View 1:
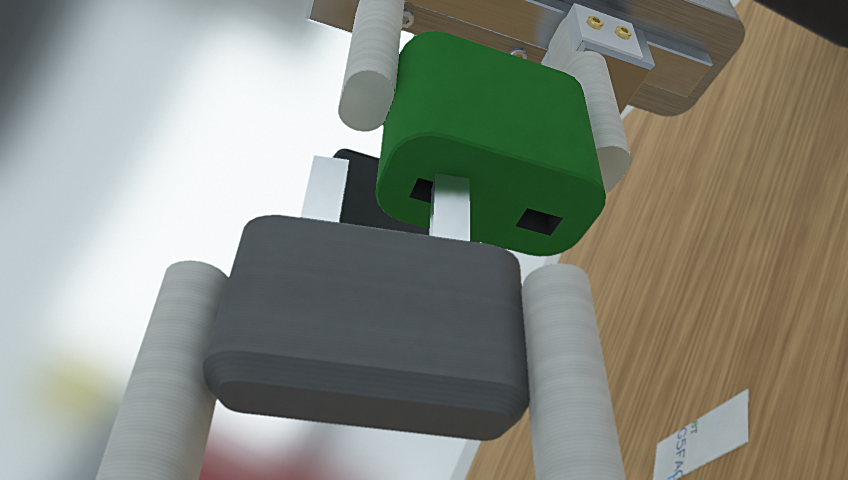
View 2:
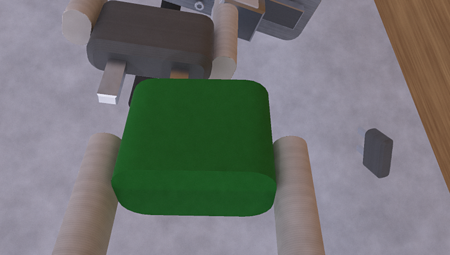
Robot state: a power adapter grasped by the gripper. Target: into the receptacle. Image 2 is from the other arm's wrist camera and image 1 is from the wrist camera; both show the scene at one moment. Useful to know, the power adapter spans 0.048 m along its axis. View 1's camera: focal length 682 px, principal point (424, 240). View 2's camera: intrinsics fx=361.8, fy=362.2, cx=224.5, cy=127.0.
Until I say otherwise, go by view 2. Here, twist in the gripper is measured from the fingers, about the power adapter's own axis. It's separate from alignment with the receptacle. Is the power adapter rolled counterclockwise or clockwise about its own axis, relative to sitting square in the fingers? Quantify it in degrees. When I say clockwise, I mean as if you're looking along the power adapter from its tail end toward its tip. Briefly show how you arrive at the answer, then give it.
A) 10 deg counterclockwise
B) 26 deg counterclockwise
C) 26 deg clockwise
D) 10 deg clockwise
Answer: Across its tip, its midline runs from (97, 98) to (184, 109)
Square in the fingers, that would run from (96, 93) to (183, 114)
So it's rolled about 10° clockwise
Answer: D
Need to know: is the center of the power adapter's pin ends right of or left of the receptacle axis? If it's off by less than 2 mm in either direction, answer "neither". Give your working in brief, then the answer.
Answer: Tip at (141, 104), receptacle at (201, 101)
Gap along the axis ≈ 0.3 mm
Pushed straight in, it lands at (141, 105)
Its miss has a component of 59.2 px left
Scale that way ≈ 3.12 px/mm
Offset = 59.2 / 3.12 = 19.0 mm
Answer: Left
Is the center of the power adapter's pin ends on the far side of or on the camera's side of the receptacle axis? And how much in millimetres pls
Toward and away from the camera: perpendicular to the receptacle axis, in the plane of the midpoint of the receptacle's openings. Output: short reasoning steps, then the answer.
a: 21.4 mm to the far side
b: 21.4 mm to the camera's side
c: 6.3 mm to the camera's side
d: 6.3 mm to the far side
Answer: Tip at (141, 104), receptacle at (201, 101)
Gap along the axis ≈ 0.3 mm
Pushed straight in, it lands at (141, 105)
Its miss has a component of 13.4 px away from the camera
Scale that way ≈ 2.12 px/mm
Offset = 13.4 / 2.12 = 6.3 mm
Answer: d
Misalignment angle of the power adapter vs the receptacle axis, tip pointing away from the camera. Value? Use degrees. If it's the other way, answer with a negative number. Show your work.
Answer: Tip at (141, 104)
30 mm back along its center line: (153, 46)
If it were straight, that would be at (154, 47)
The difference has a component of 1.0 px towards the camera
At about 2.1 px/mm, that's 1.0 / 2.1 = 0.5 mm
Its tail end leans asin(0.5 / 30) = 1° that way, so its tip points away from the camera
Answer: 1
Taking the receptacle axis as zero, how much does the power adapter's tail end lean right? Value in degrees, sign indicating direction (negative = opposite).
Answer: 0
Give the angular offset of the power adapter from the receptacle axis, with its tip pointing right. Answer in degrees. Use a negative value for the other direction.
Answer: 0
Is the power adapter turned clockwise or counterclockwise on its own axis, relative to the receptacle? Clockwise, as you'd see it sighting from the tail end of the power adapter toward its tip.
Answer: Counterclockwise
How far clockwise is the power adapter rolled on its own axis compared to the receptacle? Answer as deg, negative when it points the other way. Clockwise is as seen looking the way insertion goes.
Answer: -10
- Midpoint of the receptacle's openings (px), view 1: (486, 207)
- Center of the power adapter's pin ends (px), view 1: (391, 172)
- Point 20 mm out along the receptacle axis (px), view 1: (490, 290)
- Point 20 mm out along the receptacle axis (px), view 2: (205, 61)
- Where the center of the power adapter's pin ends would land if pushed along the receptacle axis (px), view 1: (391, 171)
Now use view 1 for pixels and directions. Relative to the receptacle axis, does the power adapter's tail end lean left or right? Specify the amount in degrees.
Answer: Left, 1 deg
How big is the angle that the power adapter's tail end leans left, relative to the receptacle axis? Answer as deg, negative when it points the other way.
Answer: 1
